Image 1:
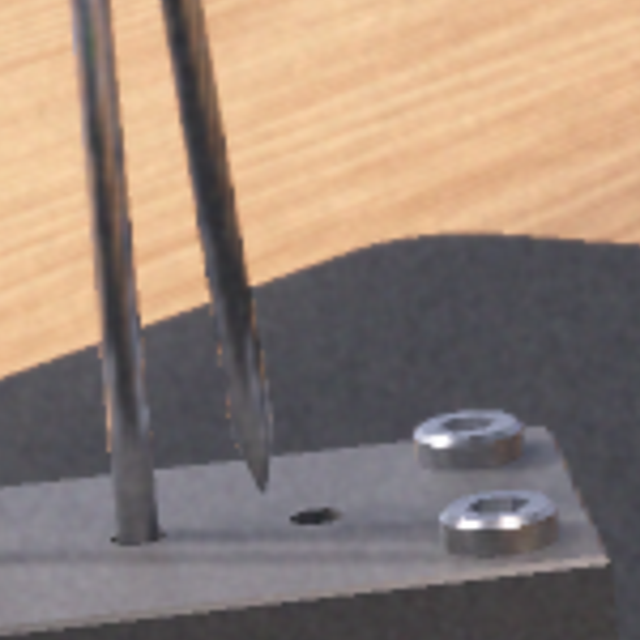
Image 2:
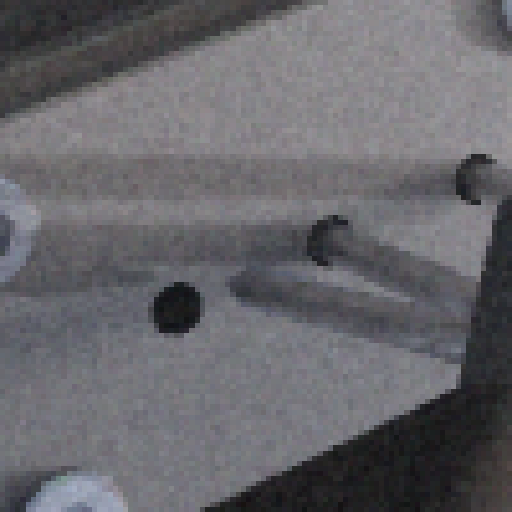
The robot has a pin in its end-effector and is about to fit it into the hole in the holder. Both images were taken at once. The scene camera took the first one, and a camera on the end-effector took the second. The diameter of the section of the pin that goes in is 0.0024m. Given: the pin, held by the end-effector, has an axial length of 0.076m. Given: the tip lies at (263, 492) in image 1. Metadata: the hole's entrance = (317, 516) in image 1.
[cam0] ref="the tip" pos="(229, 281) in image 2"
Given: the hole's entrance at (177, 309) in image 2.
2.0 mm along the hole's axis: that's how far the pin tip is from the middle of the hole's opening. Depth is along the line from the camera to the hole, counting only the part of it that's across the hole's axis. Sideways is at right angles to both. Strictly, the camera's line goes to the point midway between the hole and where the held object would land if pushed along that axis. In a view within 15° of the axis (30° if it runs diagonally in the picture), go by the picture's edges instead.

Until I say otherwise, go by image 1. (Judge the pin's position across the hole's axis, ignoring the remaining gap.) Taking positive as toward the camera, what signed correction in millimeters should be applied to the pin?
-0.9 mm
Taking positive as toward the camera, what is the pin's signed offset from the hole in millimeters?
+0.9 mm
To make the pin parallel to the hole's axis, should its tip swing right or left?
Left
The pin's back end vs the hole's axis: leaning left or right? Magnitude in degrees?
Left, 4.2 degrees
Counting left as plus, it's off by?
2.9 mm
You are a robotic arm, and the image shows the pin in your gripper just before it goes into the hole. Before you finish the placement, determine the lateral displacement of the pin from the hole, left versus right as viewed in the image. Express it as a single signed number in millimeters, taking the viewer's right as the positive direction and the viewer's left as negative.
-2.9 mm
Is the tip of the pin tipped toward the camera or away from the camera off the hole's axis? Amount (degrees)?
Away, 2.7 degrees
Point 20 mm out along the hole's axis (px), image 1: (286, 173)
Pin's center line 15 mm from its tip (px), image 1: (220, 239)
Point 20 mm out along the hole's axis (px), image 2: (293, 376)
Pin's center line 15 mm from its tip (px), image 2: (334, 307)
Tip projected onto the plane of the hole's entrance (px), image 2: (218, 276)
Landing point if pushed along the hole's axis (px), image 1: (266, 526)
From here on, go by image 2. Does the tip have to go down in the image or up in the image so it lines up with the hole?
Down
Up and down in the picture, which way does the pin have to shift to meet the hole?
Down
